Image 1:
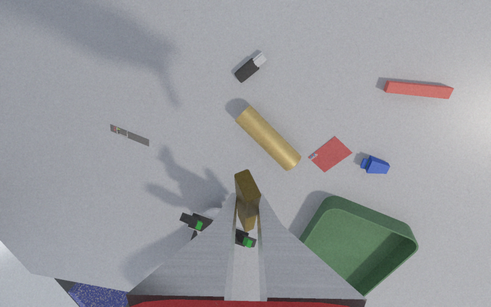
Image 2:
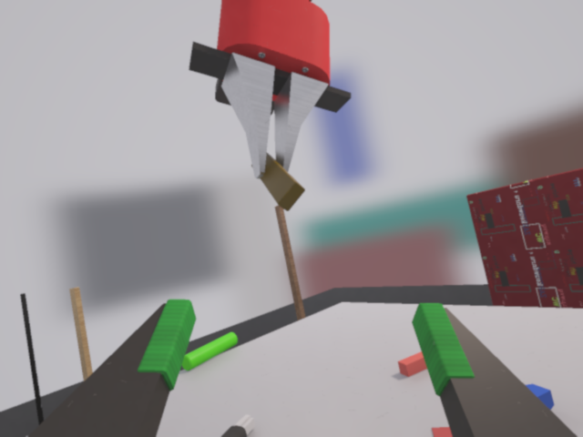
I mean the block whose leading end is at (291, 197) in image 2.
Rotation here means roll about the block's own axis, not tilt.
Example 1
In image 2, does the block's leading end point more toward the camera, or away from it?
Toward

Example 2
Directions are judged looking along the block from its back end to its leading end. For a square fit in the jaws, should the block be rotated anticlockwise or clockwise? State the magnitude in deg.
Clockwise, 25 deg

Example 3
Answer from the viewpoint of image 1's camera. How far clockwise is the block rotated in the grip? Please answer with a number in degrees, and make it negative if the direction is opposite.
-25

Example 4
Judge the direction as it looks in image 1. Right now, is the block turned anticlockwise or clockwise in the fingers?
Anticlockwise

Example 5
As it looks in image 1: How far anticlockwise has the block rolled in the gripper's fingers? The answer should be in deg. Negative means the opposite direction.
25
